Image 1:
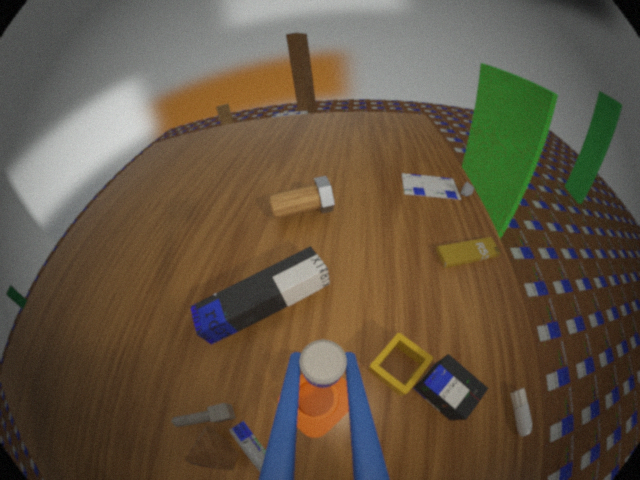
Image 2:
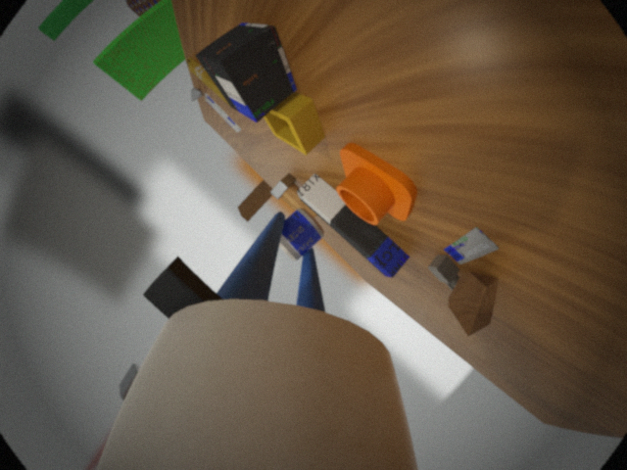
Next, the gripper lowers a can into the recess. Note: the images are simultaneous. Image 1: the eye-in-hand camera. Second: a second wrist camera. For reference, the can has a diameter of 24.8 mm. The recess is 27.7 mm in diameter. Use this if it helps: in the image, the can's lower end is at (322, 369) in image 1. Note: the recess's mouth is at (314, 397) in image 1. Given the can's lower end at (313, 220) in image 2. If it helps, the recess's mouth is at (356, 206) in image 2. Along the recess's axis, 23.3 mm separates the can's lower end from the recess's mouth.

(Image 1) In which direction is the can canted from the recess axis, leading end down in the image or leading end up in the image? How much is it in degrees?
1 degree up
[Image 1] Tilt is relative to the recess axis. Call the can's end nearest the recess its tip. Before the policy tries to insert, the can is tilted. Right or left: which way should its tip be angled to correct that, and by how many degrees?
Right, 6 degrees
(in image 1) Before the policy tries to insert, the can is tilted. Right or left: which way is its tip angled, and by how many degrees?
Left, 6 degrees
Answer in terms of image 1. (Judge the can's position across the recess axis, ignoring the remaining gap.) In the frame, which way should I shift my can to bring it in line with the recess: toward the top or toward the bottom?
bottom
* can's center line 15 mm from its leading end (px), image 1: (322, 364)
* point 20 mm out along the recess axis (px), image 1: (310, 395)
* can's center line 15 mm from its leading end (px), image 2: (295, 235)
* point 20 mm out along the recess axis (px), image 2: (334, 230)
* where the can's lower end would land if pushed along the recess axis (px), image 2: (337, 195)
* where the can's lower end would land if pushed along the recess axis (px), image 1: (325, 375)
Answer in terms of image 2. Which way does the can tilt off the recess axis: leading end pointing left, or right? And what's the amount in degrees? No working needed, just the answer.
5 degrees right
